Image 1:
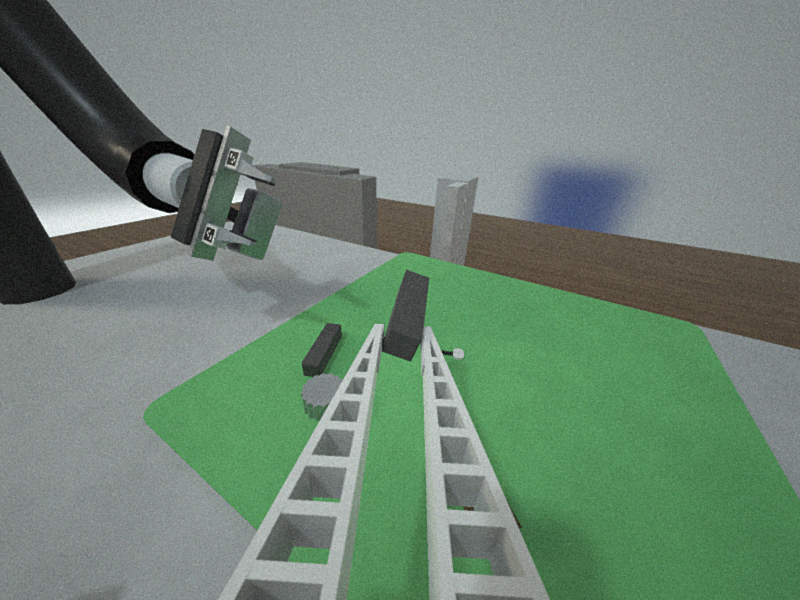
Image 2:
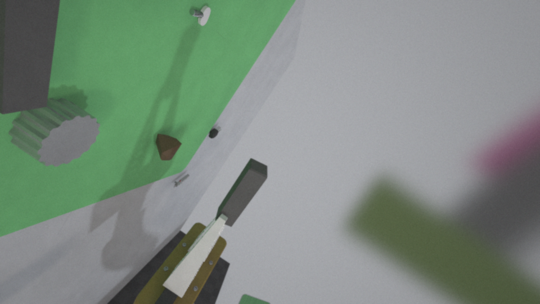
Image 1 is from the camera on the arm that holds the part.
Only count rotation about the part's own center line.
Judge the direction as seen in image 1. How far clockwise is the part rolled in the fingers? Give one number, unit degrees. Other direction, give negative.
16
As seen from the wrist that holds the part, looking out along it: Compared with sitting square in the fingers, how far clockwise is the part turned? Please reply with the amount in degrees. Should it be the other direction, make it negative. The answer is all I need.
16
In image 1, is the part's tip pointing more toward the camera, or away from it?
away
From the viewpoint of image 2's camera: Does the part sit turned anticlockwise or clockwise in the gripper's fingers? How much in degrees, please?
anticlockwise, 16°
